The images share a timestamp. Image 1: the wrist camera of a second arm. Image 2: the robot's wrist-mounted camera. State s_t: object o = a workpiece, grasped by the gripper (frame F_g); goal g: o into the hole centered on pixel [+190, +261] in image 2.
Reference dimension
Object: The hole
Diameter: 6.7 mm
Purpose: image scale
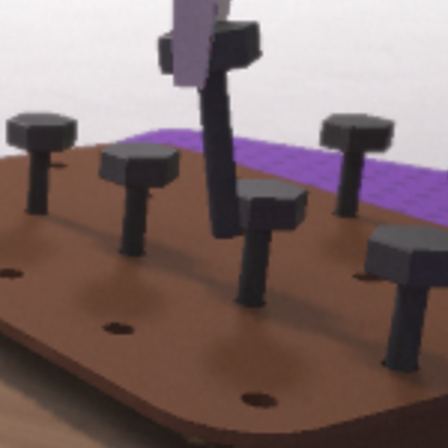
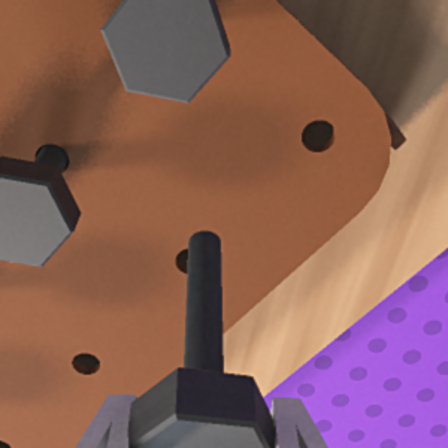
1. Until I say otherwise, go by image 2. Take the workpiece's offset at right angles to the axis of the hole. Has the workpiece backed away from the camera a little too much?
No
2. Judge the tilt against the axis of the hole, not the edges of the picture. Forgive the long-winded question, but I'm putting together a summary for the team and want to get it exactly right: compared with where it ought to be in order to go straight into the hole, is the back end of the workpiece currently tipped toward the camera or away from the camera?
Away
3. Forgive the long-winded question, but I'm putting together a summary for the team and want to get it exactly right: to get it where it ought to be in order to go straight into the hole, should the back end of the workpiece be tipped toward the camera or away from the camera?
Toward
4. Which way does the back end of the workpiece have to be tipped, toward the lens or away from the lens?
Toward the lens
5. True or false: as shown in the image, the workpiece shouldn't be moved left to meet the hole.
False
